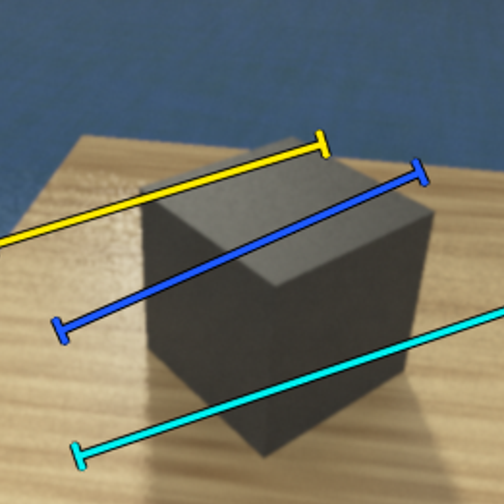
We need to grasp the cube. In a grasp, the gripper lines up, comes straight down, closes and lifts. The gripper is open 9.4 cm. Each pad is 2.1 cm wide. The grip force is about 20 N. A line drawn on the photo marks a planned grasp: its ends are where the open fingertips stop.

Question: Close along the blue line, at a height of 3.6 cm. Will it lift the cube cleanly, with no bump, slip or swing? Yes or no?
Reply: Yes
